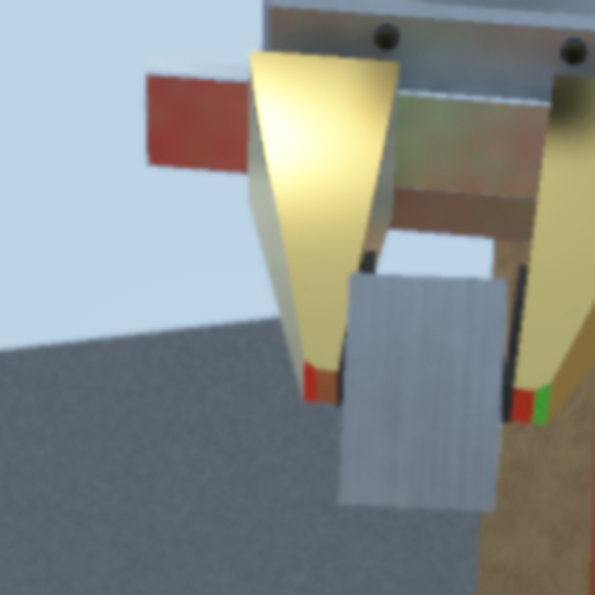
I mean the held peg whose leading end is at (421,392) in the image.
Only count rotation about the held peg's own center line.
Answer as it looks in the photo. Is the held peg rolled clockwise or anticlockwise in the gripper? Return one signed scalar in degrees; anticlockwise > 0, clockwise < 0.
3.1

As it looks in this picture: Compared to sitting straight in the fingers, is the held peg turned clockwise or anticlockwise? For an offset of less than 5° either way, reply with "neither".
neither
